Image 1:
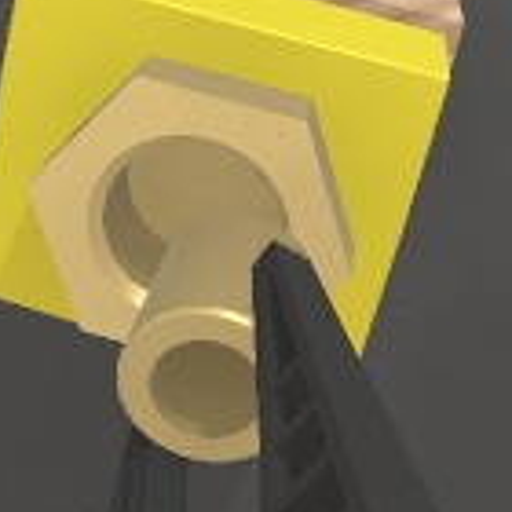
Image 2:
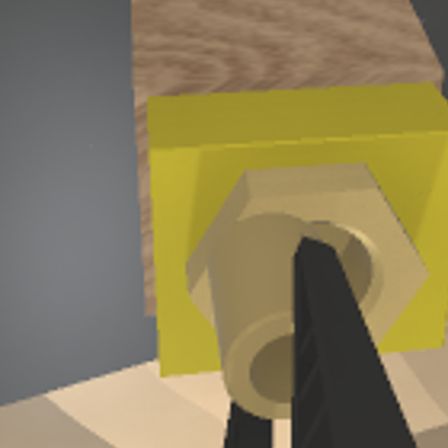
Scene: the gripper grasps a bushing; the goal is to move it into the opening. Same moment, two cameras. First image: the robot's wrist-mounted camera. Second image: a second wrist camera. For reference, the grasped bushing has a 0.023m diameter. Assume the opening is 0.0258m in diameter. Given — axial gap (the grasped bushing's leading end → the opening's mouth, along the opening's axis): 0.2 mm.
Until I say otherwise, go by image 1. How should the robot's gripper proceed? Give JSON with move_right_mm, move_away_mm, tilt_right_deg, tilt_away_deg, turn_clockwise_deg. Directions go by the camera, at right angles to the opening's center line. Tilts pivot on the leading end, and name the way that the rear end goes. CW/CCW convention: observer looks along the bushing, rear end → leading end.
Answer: {"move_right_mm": -9.4, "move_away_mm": -5.4, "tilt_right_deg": 0, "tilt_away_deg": 0, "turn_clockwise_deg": 0}
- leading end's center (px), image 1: (238, 286)
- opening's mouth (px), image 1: (187, 232)
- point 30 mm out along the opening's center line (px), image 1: (143, 336)
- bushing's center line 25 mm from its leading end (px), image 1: (210, 376)
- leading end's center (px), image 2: (267, 263)
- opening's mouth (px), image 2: (312, 285)
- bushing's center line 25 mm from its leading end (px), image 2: (290, 354)
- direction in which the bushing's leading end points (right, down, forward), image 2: [-0.17, -0.39, 0.91]
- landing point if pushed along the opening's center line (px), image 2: (267, 263)
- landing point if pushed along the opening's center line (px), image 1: (238, 285)
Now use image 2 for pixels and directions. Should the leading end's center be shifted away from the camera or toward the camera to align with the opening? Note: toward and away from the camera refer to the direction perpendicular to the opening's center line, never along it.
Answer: away
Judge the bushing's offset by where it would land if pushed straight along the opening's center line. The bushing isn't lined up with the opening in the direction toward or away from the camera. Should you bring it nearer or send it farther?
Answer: Farther
